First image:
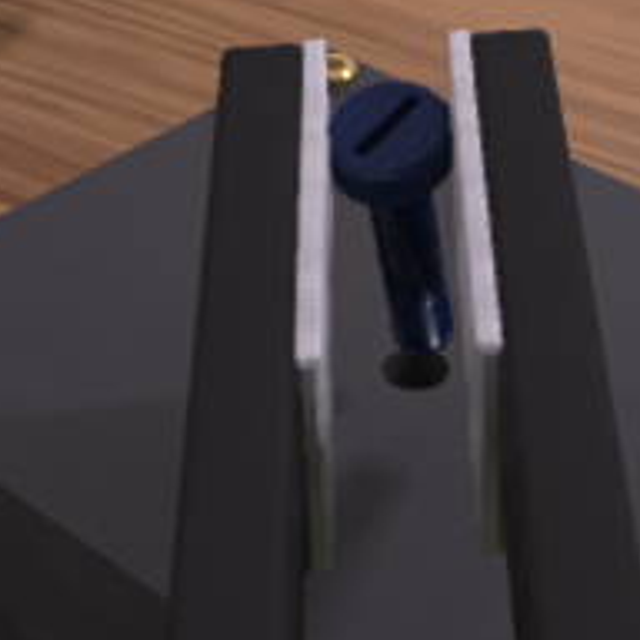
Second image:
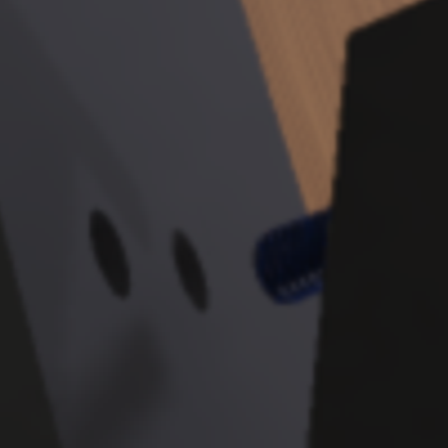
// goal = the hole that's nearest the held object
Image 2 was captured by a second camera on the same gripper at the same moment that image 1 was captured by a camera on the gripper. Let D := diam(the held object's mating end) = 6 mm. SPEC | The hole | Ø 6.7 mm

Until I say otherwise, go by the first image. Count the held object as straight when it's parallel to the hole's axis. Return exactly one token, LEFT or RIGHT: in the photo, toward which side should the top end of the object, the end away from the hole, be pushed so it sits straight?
RIGHT

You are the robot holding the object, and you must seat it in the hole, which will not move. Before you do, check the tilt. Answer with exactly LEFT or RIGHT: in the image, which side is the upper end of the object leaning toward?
LEFT

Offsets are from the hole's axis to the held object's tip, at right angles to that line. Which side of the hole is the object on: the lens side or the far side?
the lens side

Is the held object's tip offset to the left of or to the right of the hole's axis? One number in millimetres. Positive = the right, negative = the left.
0.6

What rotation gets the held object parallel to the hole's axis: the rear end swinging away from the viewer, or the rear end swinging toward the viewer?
away

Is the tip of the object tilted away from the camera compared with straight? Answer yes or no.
yes
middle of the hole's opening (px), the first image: [415, 369]
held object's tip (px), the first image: [423, 332]
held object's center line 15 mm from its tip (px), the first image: [405, 229]
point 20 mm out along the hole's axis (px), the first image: [425, 189]
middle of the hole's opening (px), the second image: [190, 270]
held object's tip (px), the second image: [275, 268]
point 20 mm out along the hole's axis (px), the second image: [430, 169]
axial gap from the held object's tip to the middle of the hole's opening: 7.0 mm
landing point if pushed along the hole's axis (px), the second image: [189, 304]
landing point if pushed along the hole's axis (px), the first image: [420, 394]

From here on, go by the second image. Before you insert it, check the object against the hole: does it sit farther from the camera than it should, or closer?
Closer

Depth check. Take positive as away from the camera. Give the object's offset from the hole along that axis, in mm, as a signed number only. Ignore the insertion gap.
-3.1

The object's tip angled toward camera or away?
away

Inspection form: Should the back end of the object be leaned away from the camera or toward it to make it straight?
The back end should be leaned 19.7° away from the camera.
